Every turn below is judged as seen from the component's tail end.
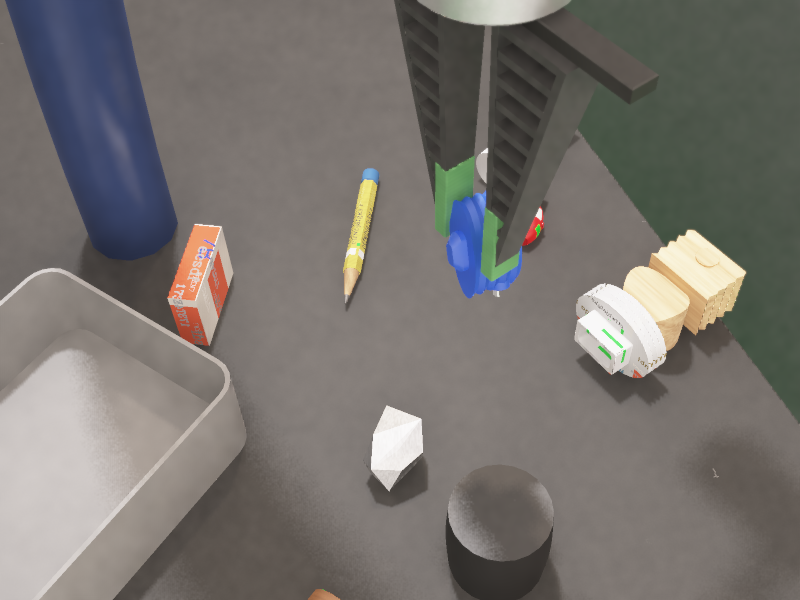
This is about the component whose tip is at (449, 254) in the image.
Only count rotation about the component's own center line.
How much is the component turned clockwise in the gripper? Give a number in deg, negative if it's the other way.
26
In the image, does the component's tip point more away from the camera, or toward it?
Toward
